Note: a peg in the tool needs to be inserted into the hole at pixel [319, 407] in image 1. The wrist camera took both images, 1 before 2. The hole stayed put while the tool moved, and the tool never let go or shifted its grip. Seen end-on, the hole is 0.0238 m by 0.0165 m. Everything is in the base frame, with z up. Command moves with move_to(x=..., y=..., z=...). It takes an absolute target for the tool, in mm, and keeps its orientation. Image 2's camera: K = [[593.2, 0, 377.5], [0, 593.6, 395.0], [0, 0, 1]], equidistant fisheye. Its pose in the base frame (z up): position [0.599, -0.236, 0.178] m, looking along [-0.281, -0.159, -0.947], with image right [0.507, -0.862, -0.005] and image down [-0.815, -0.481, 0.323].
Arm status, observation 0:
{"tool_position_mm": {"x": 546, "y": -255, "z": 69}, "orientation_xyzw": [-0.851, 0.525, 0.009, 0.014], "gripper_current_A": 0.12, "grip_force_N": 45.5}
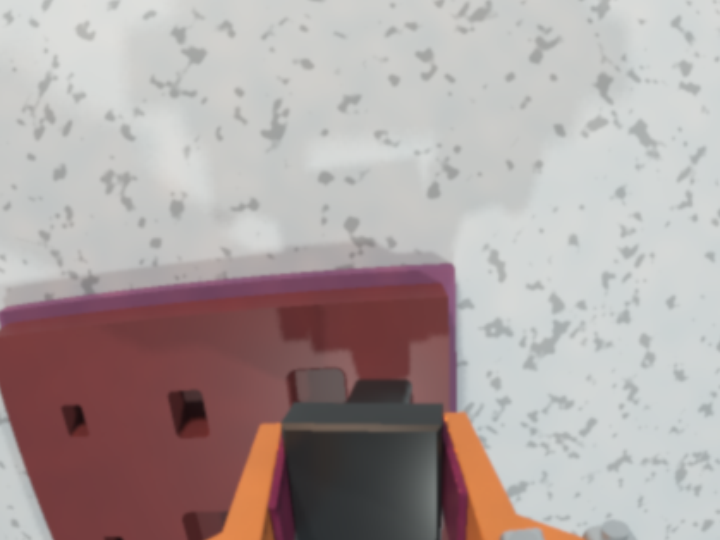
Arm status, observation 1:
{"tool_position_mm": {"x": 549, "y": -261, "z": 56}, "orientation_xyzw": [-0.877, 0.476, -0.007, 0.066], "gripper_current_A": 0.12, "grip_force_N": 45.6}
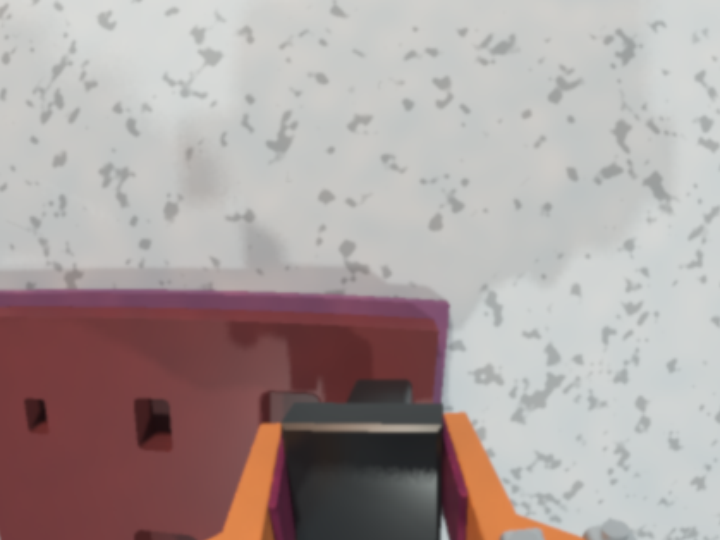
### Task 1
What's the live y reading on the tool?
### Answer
-261
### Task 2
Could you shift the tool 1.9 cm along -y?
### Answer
move_to(x=549, y=-280, z=56)
